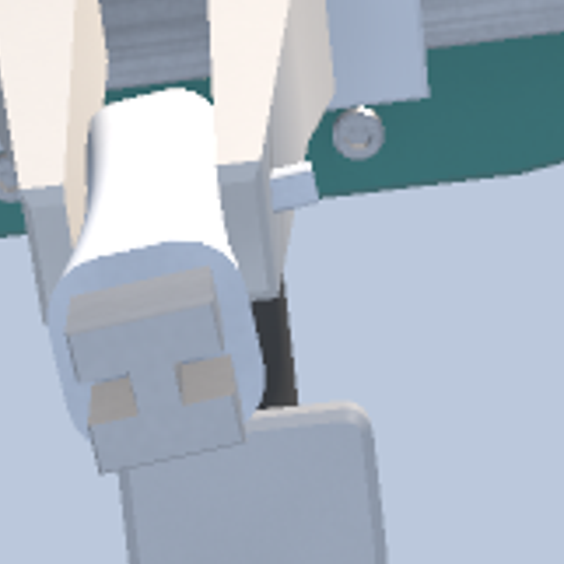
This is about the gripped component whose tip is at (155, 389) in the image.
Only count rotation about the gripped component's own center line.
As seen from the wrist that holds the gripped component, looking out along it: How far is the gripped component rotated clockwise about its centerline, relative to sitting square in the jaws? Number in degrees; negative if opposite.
5.6
